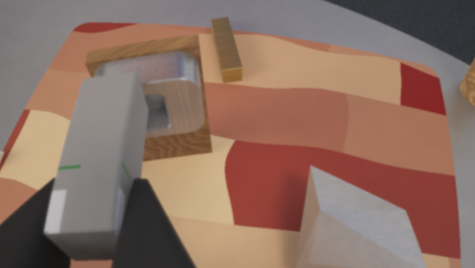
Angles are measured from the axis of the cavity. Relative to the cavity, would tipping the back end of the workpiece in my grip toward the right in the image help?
Yes
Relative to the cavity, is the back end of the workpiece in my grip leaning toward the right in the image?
No
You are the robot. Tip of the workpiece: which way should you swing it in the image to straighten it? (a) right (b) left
b
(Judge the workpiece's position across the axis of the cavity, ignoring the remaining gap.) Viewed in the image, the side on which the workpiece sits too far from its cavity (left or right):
Left
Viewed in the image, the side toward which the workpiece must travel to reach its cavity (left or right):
Right
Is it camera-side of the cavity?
Yes.
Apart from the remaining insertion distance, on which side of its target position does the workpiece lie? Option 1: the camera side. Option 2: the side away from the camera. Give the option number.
1
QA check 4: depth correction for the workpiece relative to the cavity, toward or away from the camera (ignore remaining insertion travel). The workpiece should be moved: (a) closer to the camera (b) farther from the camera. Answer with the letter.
b
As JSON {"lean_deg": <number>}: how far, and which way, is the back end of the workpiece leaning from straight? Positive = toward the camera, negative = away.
{"lean_deg": 5}
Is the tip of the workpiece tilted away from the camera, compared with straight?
Yes
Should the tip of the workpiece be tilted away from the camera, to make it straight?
No
